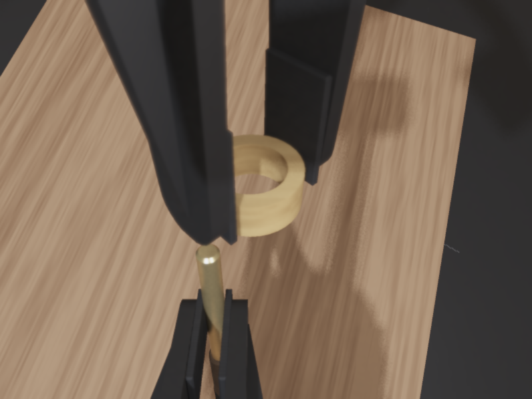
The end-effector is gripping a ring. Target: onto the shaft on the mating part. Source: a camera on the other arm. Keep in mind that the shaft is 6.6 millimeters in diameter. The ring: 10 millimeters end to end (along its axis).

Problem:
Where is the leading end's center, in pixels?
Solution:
[251, 197]
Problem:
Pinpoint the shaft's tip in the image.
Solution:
[207, 251]
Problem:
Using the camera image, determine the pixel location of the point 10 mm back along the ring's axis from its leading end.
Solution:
[250, 169]
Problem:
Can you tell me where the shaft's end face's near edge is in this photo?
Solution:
[207, 258]
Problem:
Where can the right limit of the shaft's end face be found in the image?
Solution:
[216, 250]
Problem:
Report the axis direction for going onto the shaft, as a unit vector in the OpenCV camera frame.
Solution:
[-0.02, 0.70, 0.72]
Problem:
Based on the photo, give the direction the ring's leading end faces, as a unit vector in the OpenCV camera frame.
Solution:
[-0.01, 0.69, 0.72]
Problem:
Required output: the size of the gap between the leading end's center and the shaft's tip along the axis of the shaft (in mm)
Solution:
12.9 mm
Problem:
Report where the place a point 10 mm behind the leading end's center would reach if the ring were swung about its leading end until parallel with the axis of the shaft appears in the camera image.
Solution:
[250, 169]
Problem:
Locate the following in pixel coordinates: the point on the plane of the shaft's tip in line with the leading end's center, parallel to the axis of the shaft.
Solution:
[251, 230]
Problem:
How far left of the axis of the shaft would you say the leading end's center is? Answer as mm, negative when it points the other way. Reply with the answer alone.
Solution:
-12.3
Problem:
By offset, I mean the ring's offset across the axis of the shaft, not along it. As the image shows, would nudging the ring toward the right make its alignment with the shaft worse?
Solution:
Yes
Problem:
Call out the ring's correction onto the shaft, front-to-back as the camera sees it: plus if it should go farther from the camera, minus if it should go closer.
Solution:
-6.3 mm
